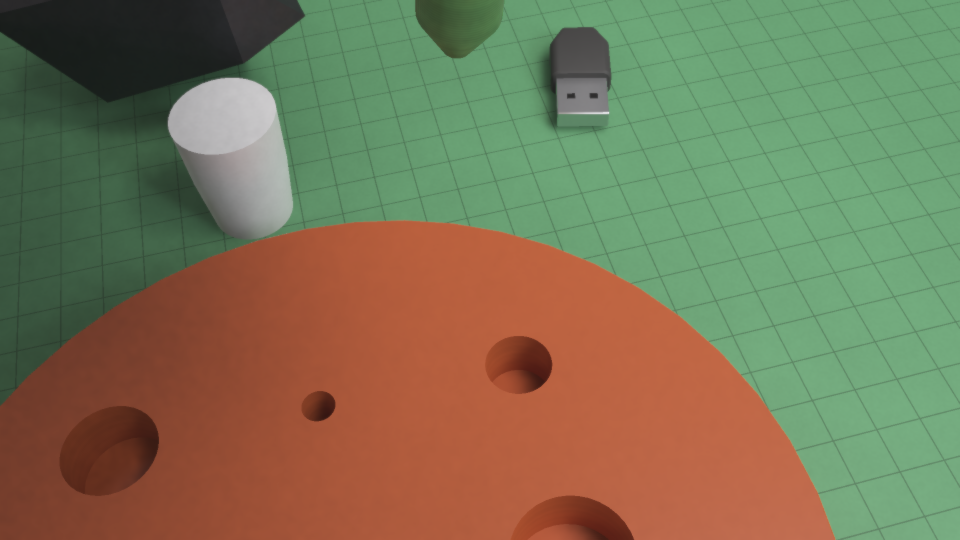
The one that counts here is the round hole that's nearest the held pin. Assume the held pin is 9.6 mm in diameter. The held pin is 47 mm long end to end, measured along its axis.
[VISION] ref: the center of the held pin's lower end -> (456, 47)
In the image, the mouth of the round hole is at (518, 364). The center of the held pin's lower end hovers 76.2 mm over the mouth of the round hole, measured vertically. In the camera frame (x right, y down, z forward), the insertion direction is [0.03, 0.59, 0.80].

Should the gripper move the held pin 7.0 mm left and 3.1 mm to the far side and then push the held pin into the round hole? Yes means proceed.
No. That move goes the wrong way. Swing the held pin's tail end 6 degrees left and 7 degrees to the far side, pivoting on its leading end. Shift the held pin 7.0 mm right and 3.1 mm to the far side. Then guide it straight in.
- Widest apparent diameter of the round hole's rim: 67 px
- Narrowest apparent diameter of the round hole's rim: 58 px
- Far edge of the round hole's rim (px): (517, 335)
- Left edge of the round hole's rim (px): (485, 365)
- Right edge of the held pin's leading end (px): (471, 47)
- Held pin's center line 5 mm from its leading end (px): (458, 16)
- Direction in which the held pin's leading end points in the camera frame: [-0.07, 0.49, 0.87]
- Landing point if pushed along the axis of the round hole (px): (479, 380)
